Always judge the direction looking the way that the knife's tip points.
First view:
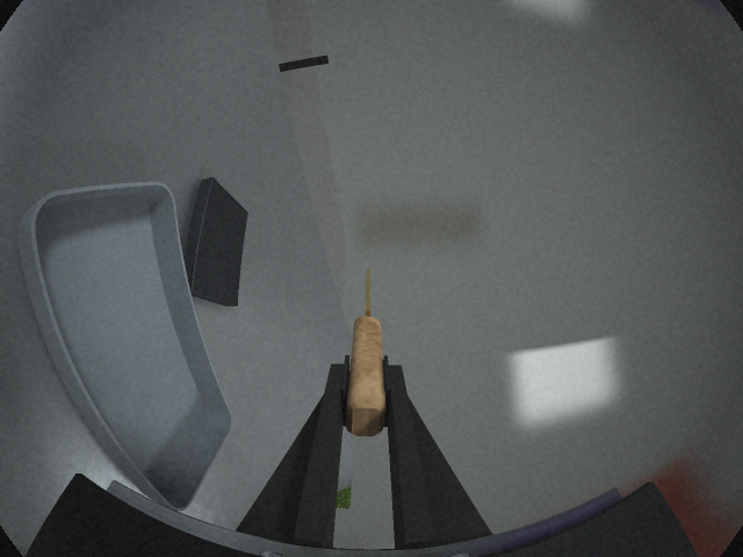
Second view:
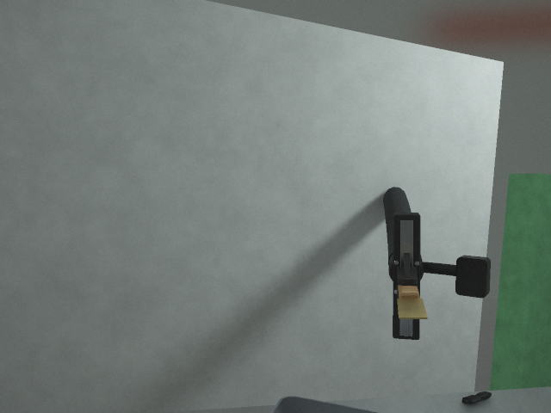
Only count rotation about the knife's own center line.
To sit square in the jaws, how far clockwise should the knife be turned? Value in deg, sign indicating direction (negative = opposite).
-3
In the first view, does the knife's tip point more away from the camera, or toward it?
Away
